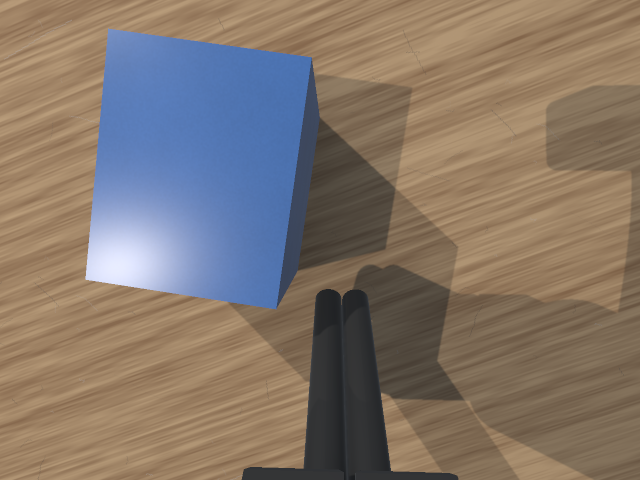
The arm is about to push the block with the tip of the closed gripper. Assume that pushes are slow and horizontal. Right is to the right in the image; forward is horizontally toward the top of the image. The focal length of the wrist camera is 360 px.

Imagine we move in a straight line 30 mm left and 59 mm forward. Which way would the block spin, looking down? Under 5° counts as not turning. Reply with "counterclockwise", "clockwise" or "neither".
counterclockwise

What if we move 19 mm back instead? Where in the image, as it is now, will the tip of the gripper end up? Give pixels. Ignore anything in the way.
[341, 359]

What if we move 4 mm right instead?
[352, 310]
